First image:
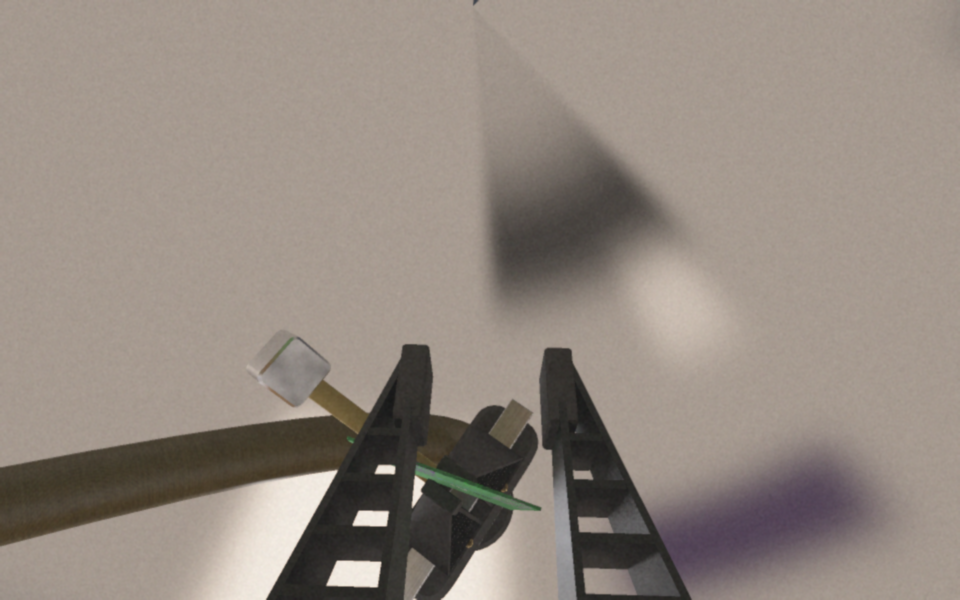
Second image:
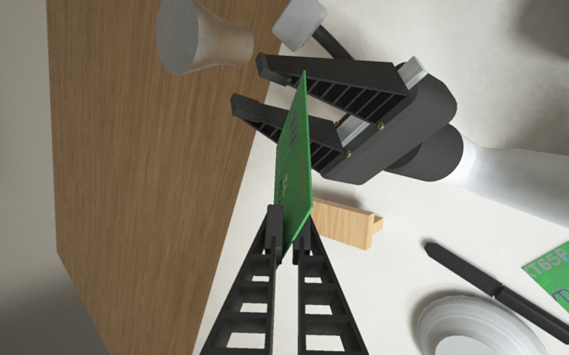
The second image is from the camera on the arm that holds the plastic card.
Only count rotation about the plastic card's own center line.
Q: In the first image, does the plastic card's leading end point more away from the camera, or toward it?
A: Toward
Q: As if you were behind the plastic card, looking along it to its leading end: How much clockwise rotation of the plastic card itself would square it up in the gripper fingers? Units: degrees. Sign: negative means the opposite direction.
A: -16
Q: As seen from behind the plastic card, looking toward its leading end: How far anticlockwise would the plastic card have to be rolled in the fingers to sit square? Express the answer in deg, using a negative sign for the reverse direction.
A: 16
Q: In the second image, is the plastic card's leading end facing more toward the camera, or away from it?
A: Away
